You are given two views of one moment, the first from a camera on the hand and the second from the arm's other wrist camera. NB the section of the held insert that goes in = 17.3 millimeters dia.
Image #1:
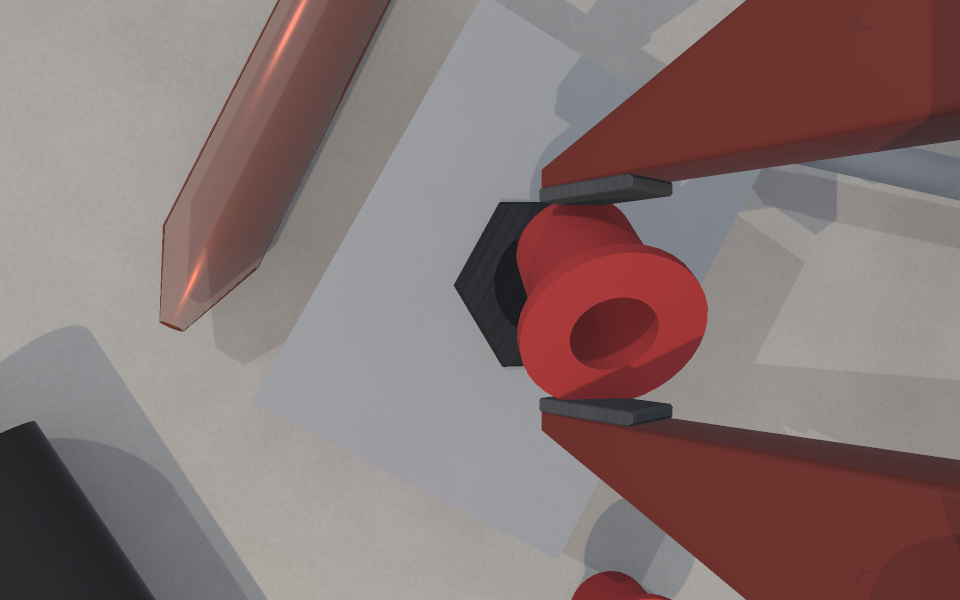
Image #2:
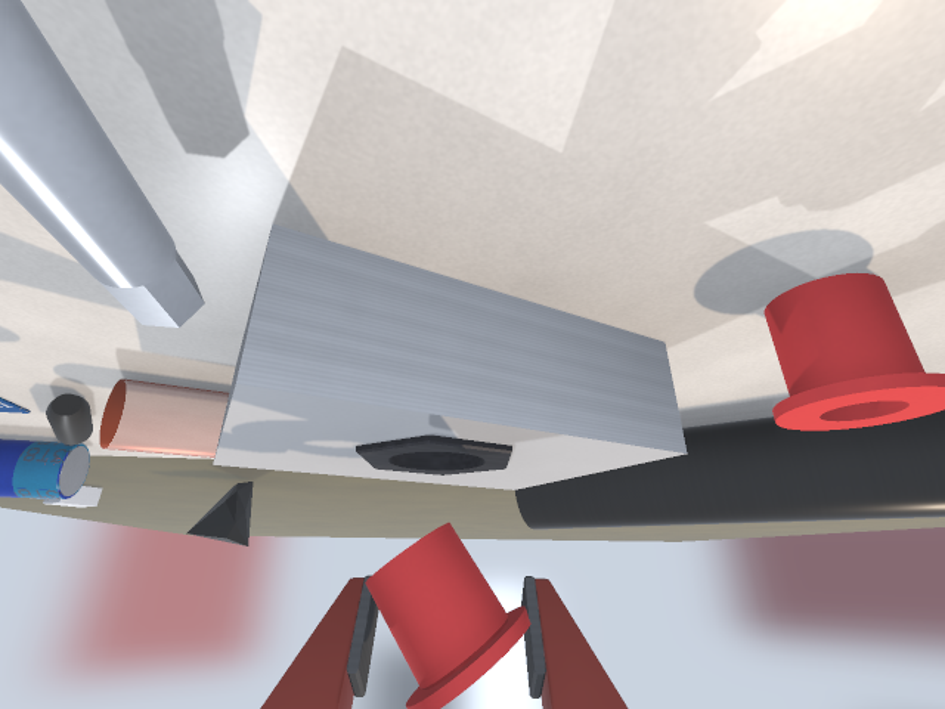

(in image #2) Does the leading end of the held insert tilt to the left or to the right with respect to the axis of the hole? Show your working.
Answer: Leading end at [409, 552]
20 mm back along its center line: [473, 664]
If it were straight, that would be at [402, 690]
The difference has a component of 71.0 px to the right
At about 6.25 px/mm, that's 71.0 / 6.25 = 11.4 mm
Its back end leans asin(11.4 / 20) = 35° that way, so its leading end points to the left
Final answer: Left
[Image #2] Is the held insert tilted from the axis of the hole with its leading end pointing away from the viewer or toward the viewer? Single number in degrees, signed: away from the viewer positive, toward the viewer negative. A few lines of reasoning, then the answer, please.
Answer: If it were straight, the held insert would be seen about 89° from end-on
It's seen about 85° from end-on
Its back end leans 89 - 85 = 4° toward the viewer, so its leading end points away from the viewer
Final answer: +4
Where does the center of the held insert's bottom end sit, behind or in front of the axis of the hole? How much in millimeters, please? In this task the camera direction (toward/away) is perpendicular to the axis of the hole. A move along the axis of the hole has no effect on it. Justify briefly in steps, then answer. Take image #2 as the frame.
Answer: Image #2: leading end at [409, 552], hole at [437, 461]
Image #1: leading end at [575, 250], hole at [548, 283]
Let g be the gap along the axis, d the offset away from image #2's camera, and s the offset to the right in image #2
s ≈ -4.5 mm
In image #2 it looks 15.5 mm out along the axis: 0.98 g + 0.19 d = 15.5
In image #1 it looks 4.3 mm out along the axis: 0.25 g - 0.95 d - 0.18 s = 4.3
Solving: g = 15.7 mm, d = 0.5 mm
Final answer: Behind, 0.5 mm
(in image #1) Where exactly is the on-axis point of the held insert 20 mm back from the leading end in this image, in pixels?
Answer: [614, 334]
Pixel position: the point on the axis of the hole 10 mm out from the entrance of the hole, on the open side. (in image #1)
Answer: [564, 282]
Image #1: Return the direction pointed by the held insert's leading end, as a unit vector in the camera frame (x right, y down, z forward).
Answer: [-0.12, -0.57, 0.81]
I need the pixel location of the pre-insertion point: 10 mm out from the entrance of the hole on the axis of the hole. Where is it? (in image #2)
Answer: [435, 517]
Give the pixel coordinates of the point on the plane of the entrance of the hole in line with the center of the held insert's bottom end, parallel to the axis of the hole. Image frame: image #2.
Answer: [413, 461]
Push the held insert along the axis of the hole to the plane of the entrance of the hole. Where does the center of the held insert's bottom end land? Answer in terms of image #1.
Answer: [548, 257]
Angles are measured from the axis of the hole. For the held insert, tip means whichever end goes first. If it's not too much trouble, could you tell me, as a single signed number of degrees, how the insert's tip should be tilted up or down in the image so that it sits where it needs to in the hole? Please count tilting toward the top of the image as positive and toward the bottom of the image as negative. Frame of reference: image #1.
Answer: -35°
